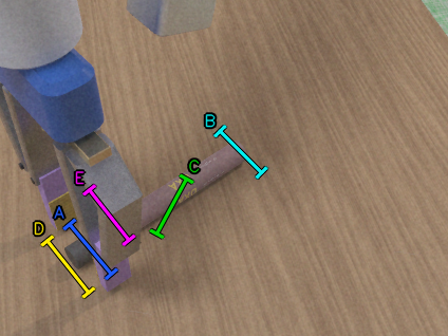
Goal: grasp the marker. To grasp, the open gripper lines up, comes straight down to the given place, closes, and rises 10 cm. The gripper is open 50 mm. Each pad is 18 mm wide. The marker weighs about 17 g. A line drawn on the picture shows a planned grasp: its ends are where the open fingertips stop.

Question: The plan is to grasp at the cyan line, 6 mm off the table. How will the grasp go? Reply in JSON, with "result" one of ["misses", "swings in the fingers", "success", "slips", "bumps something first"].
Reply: {"result": "success"}
